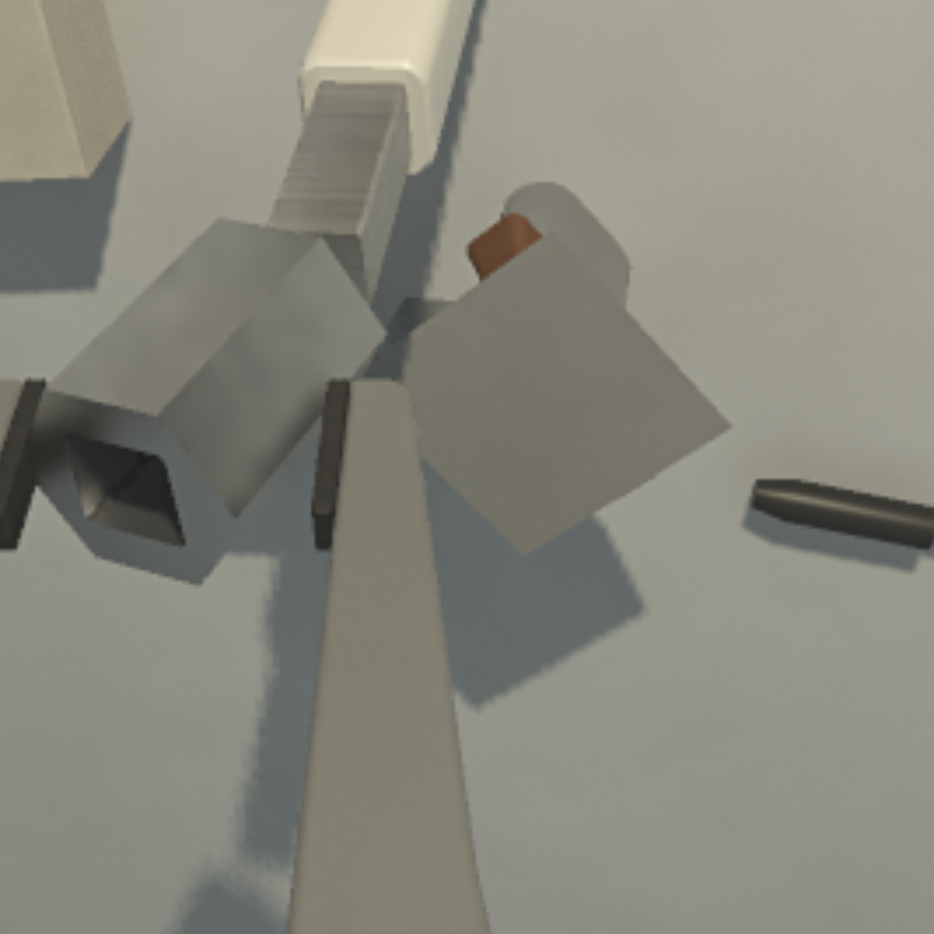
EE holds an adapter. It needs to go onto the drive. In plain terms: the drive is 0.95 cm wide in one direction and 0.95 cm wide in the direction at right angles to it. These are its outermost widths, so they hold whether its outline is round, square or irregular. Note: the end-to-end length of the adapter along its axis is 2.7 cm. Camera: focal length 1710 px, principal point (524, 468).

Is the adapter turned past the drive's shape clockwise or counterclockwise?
counterclockwise
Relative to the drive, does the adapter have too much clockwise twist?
No.
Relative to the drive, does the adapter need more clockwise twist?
Yes.
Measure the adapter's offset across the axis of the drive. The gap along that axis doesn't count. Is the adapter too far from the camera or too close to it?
Too close to the camera, by 1.6 mm.
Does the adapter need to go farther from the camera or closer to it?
Farther from the camera, by 1.6 mm.
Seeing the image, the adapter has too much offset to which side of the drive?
The left
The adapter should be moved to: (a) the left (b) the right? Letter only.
b
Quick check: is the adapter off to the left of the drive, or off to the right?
It's off to the left.
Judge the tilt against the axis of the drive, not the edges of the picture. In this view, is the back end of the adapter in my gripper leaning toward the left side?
Yes
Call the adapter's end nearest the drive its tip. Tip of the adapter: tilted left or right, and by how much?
Right by 17°
